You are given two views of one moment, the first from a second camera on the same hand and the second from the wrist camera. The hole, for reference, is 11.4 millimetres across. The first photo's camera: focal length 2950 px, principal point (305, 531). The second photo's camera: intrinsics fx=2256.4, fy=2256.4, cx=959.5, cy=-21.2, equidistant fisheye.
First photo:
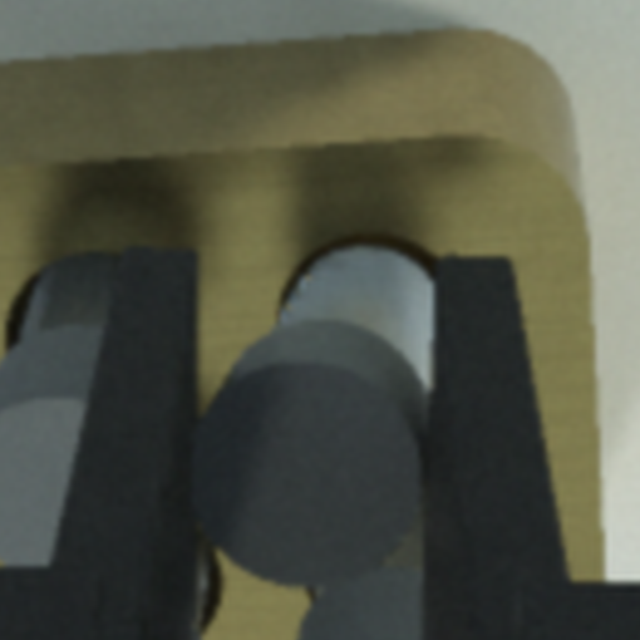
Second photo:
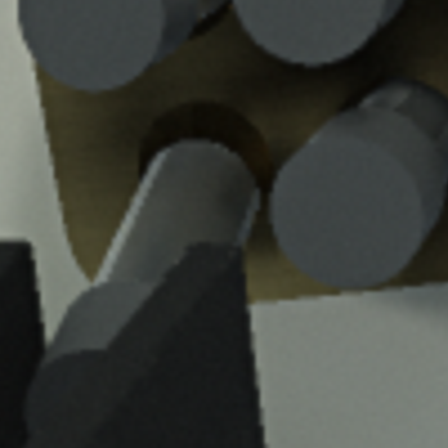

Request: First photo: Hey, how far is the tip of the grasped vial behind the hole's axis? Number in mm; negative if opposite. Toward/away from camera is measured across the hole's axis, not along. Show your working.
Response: The first photo: tip at (366, 321), hole at (372, 323)
The second photo: tip at (203, 188), hole at (205, 170)
Let g be the gap along the axis, d the offset away from the first photo's camera, and s the offset to the right in the first photo
s ≈ -0.3 mm
In the first photo it looks -0.1 mm out along the axis: 0.39 g + 0.92 d = -0.1
In the second photo it looks 1.1 mm out along the axis: 0.36 g - 0.6 d + 0.71 s = 1.1
Solving: g = 2.0 mm, d = -1.0 mm
=> -1.0
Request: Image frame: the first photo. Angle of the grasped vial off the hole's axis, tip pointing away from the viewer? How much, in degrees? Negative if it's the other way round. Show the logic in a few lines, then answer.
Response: Tip at (366, 321)
30 mm back along its center line: (315, 447)
If it were straight, that would be at (352, 562)
The difference has a component of 106.9 px toward the viewer
At about 18.34 px/mm, that's 106.9 / 18.34 = 5.8 mm
Its rear end leans asin(5.8 / 30) = 11° that way, so its tip points away from the viewer
=> 11
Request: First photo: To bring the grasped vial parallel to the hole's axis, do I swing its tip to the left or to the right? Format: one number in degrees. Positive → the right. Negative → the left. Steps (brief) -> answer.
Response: Tip at (366, 321)
30 mm back along its center line: (315, 447)
If it were straight, that would be at (352, 562)
The difference has a component of 43.1 px to the left
At about 20.54 px/mm, that's 43.1 / 20.54 = 2.1 mm
Its rear end leans asin(2.1 / 30) = 4° that way, so its tip points to the right
=> -4
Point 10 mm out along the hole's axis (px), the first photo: (368, 394)
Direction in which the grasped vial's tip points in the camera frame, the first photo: [0.10, -0.27, 0.96]
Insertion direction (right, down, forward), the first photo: [0.04, -0.46, 0.89]
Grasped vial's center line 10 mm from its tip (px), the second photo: (178, 246)
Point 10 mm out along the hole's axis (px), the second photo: (170, 202)
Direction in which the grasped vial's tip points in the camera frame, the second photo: [-0.12, -0.35, 0.93]
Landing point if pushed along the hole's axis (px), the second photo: (210, 182)
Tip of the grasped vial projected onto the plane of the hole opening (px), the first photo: (367, 308)
